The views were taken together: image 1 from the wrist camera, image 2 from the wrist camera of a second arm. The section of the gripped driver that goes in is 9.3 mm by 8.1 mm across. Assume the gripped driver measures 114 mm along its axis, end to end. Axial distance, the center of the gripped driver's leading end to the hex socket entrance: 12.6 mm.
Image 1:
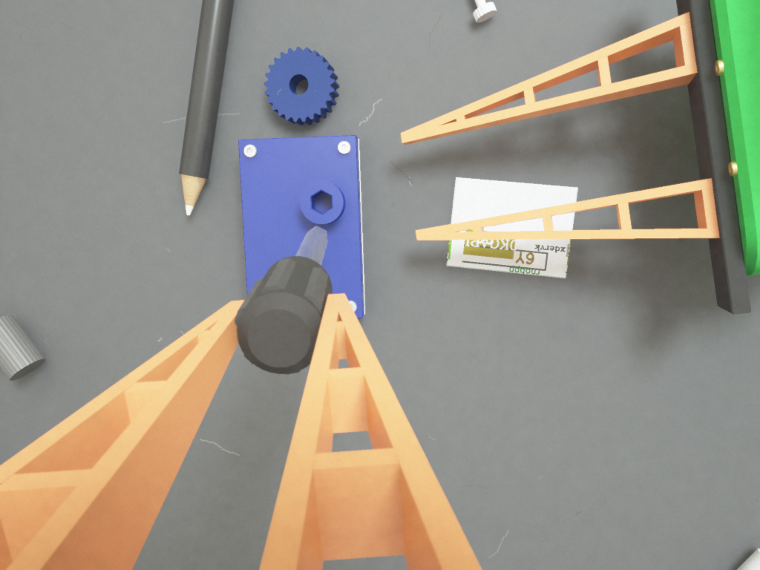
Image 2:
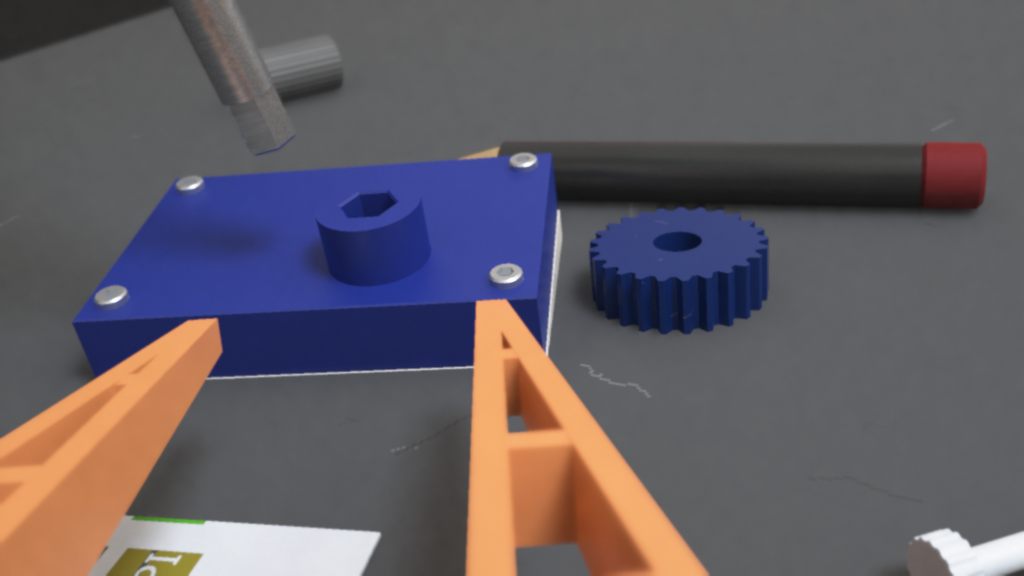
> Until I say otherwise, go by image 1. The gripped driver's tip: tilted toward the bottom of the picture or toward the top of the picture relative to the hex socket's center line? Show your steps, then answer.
Tip at (317, 236)
50 mm back along its center line: (306, 267)
If it were straight, that would be at (297, 240)
The difference has a component of 27.2 px toward the bottom of the picture
At about 3.05 px/mm, that's 27.2 / 3.05 = 8.9 mm
Its back end leans asin(8.9 / 50) = 10° that way, so its tip points toward the top of the picture
=> up

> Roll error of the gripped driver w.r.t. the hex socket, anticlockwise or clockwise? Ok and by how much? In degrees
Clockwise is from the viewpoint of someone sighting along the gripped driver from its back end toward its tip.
anticlockwise, 2°

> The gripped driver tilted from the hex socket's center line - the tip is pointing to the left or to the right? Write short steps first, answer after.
Tip at (317, 236)
50 mm back along its center line: (306, 267)
If it were straight, that would be at (297, 240)
The difference has a component of 8.1 px to the right
At about 3.04 px/mm, that's 8.1 / 3.04 = 2.7 mm
Its back end leans asin(2.7 / 50) = 3° that way, so its tip points to the left
=> left

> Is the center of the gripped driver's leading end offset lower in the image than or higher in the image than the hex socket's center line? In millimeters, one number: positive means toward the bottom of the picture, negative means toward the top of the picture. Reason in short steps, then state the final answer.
Tip at (317, 236), hex socket at (321, 202)
Gap along the axis ≈ 12.6 mm
Pushed straight in, it lands at (321, 235)
Its miss has a component of 33.5 px toward the bottom of the picture
Scale that way ≈ 2.33 px/mm
Offset = 33.5 / 2.33 = 14.4 mm
=> 14.4
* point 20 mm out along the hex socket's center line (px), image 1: (315, 200)
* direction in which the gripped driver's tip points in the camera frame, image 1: [-0.03, -0.28, 0.96]
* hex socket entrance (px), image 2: (367, 203)
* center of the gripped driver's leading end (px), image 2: (272, 142)
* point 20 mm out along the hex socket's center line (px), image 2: (344, 98)
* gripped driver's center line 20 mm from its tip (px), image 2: (220, 36)
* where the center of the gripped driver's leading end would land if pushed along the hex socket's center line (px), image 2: (290, 206)
